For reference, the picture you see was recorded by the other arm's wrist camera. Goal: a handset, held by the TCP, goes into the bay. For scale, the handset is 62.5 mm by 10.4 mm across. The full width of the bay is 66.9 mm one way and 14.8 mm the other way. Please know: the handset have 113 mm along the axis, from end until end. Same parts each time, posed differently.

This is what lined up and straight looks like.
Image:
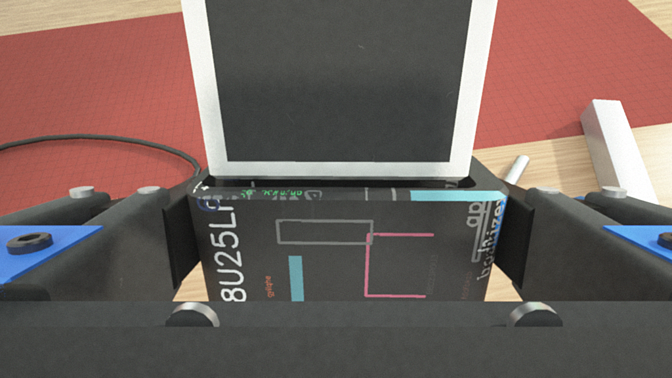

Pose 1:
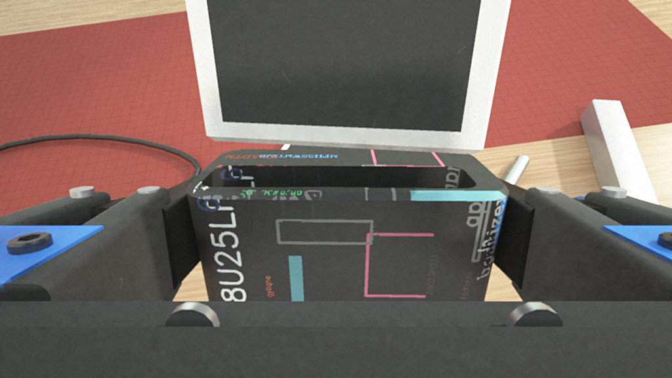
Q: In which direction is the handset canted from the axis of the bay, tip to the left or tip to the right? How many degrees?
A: 0°
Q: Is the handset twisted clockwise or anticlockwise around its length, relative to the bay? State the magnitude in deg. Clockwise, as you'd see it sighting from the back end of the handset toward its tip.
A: clockwise, 9°
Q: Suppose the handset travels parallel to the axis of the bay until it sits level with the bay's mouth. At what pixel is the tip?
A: (339, 180)

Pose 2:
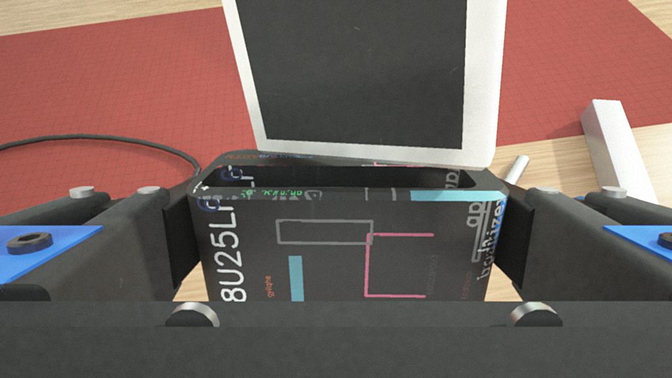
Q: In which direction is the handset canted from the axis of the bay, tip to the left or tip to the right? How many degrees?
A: right, 7°
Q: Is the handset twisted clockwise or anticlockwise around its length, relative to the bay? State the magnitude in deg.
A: clockwise, 28°
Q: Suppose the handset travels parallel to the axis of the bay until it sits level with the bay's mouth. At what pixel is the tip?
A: (360, 170)

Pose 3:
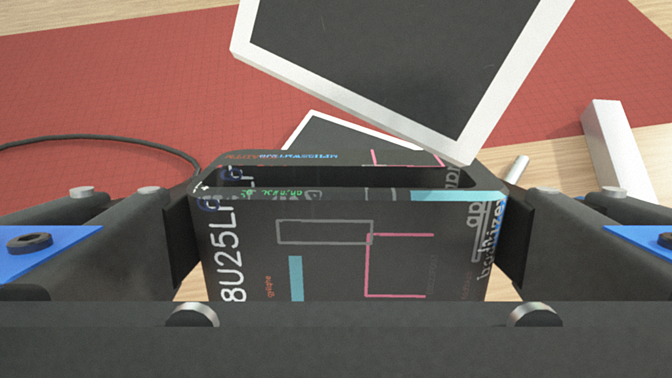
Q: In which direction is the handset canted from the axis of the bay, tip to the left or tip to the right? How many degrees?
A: left, 22°
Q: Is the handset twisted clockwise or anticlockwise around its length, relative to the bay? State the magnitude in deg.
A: clockwise, 17°
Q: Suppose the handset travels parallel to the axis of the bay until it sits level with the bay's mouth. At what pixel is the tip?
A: (345, 171)

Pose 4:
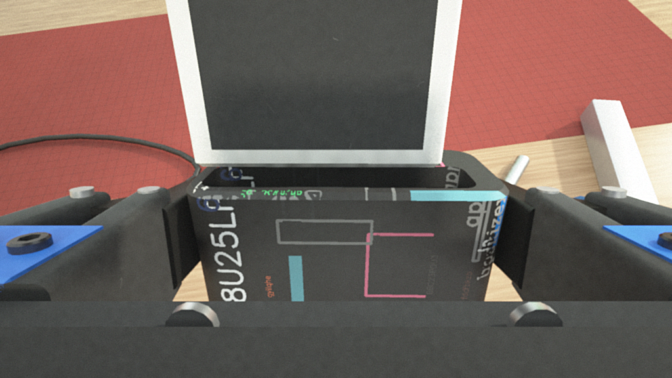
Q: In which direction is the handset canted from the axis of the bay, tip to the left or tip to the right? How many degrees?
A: 0°
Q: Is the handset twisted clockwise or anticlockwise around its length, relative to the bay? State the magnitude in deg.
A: 0°
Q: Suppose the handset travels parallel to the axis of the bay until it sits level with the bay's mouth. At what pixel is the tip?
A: (318, 169)

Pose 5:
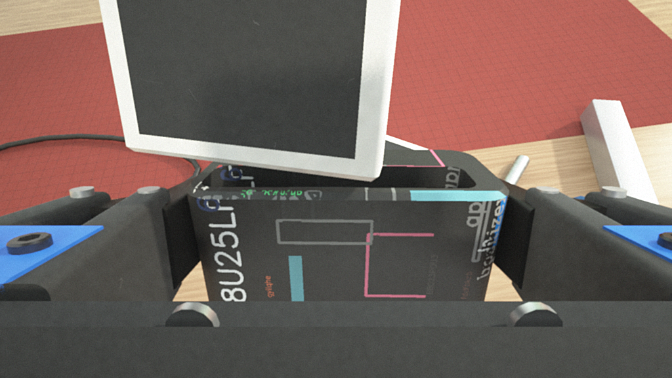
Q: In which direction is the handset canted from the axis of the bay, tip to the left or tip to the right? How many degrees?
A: left, 3°
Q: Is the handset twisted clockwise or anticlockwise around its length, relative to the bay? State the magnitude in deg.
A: clockwise, 12°
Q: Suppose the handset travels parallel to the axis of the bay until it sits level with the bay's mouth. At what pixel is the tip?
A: (253, 179)

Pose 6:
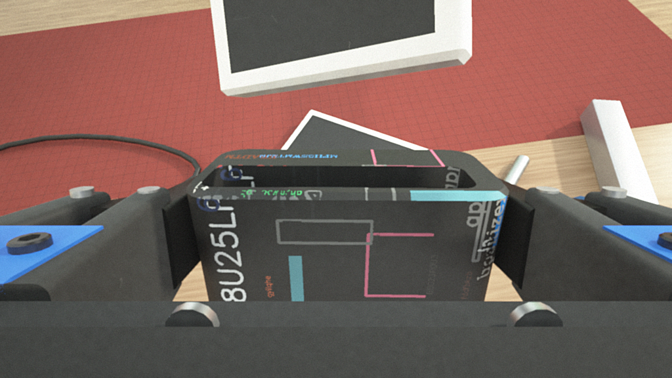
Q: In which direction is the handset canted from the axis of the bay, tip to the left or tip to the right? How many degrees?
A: right, 4°
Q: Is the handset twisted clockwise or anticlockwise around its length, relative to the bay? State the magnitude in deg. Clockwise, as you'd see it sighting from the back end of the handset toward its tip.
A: clockwise, 27°
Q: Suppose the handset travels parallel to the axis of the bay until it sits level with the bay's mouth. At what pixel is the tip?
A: (330, 170)

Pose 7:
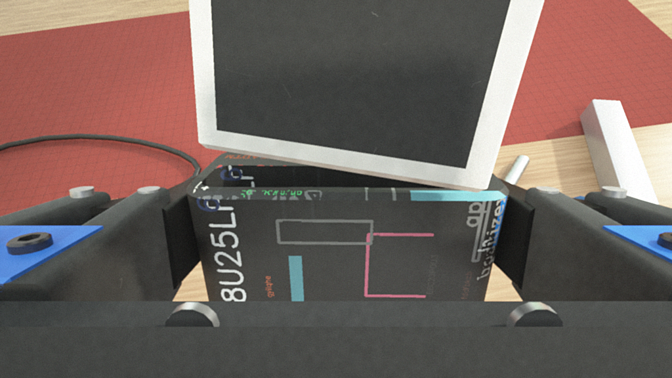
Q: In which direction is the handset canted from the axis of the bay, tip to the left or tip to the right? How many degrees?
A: left, 6°
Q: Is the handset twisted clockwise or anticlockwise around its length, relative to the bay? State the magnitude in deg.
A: clockwise, 11°
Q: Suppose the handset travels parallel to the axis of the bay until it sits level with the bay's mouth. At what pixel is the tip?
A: (336, 189)
